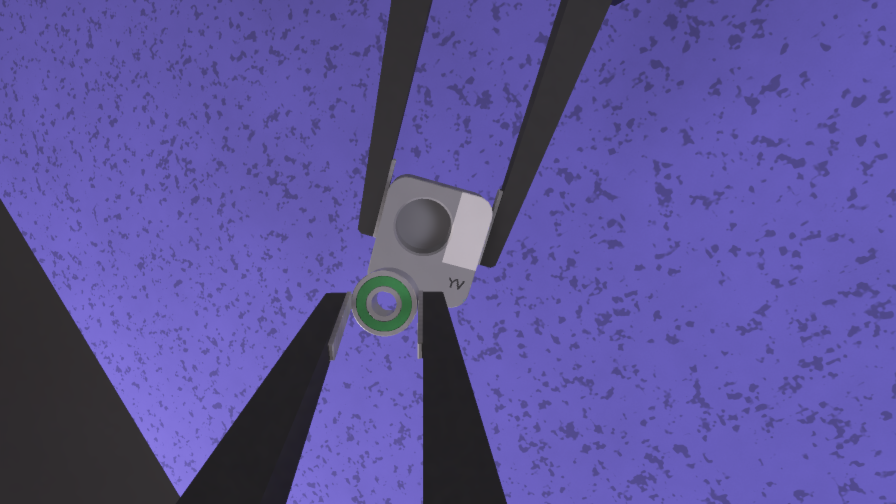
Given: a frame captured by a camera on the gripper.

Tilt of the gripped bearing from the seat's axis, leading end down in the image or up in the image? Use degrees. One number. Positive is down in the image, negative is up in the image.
+9

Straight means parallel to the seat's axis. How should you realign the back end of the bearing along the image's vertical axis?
Tilt it down

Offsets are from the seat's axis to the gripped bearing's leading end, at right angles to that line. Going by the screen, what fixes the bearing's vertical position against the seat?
Bring it higher
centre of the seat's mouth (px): (423, 227)
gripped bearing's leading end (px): (388, 298)
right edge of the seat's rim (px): (451, 226)
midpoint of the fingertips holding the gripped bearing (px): (385, 297)
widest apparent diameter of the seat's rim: 56 px
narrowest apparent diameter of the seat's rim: 55 px
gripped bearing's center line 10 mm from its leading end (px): (383, 303)
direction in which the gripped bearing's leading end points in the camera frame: [0.05, -0.08, 1.00]

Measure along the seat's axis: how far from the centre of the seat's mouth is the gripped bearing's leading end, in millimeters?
Hard to tell when looking along the axis: roughly 23 to 43 mm. A side view would help.
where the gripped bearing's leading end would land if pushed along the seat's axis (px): (394, 274)
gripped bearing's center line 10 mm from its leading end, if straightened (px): (386, 308)
